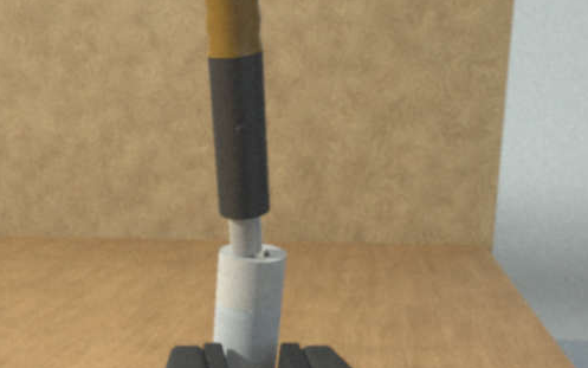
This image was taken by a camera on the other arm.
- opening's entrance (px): (252, 252)
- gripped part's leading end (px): (246, 250)
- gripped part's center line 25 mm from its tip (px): (234, 35)
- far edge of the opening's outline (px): (253, 247)
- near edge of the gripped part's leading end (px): (246, 256)
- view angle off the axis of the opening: 73°

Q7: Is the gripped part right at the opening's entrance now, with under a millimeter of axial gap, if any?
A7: yes
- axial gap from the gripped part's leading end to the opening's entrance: 0.4 mm
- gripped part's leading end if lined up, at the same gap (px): (253, 248)
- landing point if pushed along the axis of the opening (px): (246, 253)

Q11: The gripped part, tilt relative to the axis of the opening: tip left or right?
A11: right

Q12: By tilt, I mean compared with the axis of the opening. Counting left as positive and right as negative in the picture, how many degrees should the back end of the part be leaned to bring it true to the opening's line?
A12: -7°

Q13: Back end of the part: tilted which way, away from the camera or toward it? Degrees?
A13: Toward the camera, 7°

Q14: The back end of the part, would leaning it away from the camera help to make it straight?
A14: Yes
